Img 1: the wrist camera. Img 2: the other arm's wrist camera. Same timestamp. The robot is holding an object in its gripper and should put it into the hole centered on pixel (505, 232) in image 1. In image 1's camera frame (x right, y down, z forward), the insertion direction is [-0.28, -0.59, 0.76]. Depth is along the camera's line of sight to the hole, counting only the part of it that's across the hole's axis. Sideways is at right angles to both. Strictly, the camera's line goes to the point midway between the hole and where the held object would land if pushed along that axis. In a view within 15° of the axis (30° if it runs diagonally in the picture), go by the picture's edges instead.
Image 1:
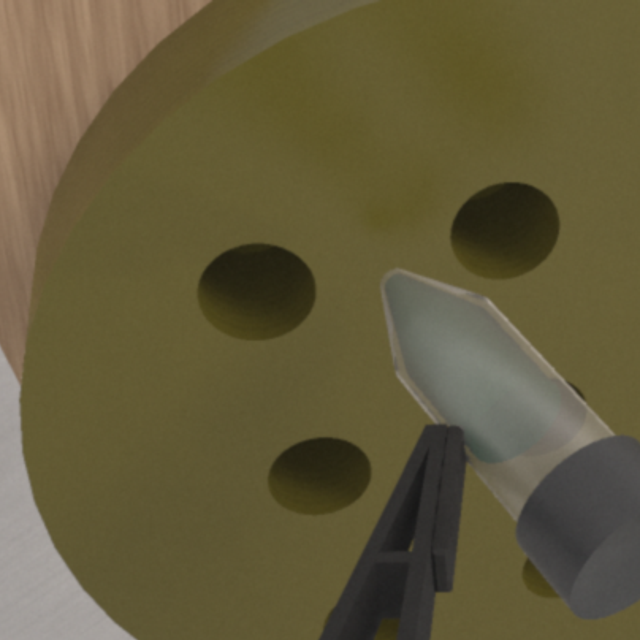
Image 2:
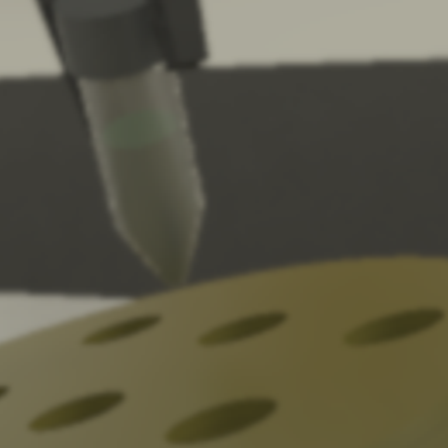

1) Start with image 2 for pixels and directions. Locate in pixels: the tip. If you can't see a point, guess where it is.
[176, 280]

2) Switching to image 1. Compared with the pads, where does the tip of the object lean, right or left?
left

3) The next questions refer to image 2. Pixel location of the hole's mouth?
[242, 328]

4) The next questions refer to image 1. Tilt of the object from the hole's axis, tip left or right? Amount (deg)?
left, 17.4 deg

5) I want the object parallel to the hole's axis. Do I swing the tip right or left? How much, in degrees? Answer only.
right, 17.4 deg

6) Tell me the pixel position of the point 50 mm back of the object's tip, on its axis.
[582, 497]

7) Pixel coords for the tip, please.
[392, 280]

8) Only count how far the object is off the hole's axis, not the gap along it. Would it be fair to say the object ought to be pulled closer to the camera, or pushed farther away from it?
pushed

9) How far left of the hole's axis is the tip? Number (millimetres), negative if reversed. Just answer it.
19

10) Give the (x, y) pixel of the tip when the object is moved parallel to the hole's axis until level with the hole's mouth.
[383, 249]

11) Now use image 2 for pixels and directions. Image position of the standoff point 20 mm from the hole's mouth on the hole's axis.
[213, 227]

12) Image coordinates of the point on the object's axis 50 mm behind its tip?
[122, 53]

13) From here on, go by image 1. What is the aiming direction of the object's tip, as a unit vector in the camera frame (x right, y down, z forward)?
[-0.59, -0.61, 0.53]

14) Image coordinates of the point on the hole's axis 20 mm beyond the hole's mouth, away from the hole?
[535, 299]

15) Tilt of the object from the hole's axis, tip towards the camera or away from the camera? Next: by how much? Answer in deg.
towards, 14.1 deg

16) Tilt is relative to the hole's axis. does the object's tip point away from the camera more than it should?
no

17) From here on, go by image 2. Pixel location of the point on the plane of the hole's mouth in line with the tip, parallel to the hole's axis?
[189, 325]
